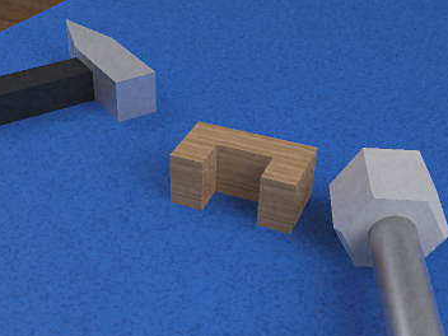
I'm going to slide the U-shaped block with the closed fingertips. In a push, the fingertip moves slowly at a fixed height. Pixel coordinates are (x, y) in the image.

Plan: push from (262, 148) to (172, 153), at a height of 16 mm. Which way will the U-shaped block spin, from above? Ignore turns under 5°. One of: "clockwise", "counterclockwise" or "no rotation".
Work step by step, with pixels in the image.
In the image, it goes mostly left.
The center of mass is at (244, 172).
The push's line passes above the center of mass.
Pushing left, above the center of mass, turns it counterclockwise.
Answer: counterclockwise
